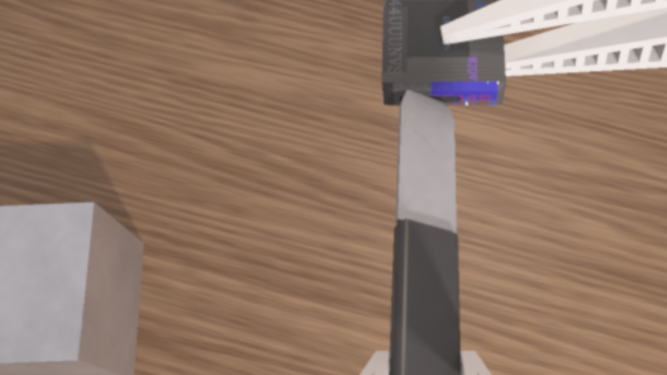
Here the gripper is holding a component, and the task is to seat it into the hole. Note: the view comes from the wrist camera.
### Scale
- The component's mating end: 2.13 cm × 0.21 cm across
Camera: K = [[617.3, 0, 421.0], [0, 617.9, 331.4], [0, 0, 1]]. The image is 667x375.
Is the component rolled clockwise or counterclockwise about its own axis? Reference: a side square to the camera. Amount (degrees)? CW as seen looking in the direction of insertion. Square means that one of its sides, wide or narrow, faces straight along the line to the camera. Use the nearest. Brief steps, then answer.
Across its tip, its midline runs from x=406, y=90 to x=447, y=104
Square to the camera, that would run from x=405, y=97 to x=449, y=97
So it's rolled about 24° clockwise
Answer: clockwise, 24°
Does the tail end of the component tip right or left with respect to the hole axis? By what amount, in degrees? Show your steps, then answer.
Tip at x=427, y=97
50 mm back along its center line: x=426, y=204
If it were straight, that would be at x=427, y=217
The difference has a component of 1.2 px left
At about 2.91 px/mm, that's 1.2 / 2.91 = 0.4 mm
Its tail end leans asin(0.4 / 50) = 0° that way
Answer: 0°
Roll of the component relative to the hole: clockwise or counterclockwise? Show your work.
Across its tip, its midline runs from x=406, y=90 to x=447, y=104
Matched to the hole, that would run from x=405, y=97 to x=449, y=97
So it's rolled about 24° clockwise
Answer: clockwise
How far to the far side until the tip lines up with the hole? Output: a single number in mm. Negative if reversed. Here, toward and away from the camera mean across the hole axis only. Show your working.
Tip at x=427, y=97, hole at x=429, y=99
Gap along the axis ≈ 0.8 mm
Pushed straight in, it lands at x=427, y=96
Its miss has a component of 3.4 px to the near side
Scale that way ≈ 1.78 px/mm
Offset = 3.4 / 1.78 = 1.9 mm
Answer: +1.9
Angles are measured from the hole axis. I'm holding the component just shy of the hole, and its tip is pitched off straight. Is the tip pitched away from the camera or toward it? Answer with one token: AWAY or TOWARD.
AWAY
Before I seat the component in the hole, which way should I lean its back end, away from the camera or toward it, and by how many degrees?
Away from the camera, by 9 degrees.
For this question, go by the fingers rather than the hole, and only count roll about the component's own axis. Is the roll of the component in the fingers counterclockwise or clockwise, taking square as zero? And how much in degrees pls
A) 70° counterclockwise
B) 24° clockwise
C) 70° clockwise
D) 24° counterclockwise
B
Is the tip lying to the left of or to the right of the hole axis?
left
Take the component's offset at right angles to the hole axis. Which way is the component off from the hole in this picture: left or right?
left
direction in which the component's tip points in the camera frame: [0.01, -0.89, 0.45]
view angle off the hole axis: 51°
